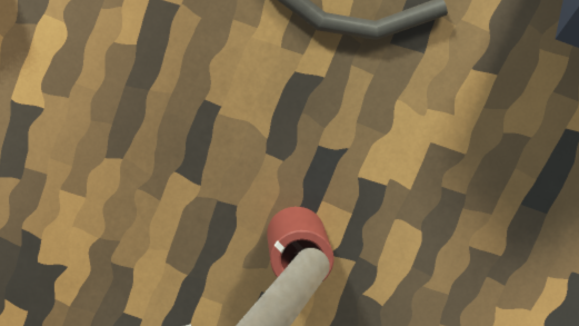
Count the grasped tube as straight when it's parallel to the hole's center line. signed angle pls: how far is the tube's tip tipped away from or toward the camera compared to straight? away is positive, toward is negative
+6°
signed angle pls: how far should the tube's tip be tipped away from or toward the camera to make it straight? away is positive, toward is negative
-6°
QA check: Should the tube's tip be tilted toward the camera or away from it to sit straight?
The tip should be tilted 6° toward the camera.
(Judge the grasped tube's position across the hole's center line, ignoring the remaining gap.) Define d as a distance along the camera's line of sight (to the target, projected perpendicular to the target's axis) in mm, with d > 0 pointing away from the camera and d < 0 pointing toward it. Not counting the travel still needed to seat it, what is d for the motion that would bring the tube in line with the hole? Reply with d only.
3
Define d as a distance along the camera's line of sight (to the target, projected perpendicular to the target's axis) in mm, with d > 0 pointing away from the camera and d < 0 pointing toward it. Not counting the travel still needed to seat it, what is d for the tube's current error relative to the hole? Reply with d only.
-3
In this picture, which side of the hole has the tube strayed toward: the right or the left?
It has strayed toward the right.
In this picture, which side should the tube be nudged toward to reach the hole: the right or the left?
It should be nudged toward the left.
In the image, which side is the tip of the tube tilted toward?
Right
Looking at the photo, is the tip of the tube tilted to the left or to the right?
To the right.
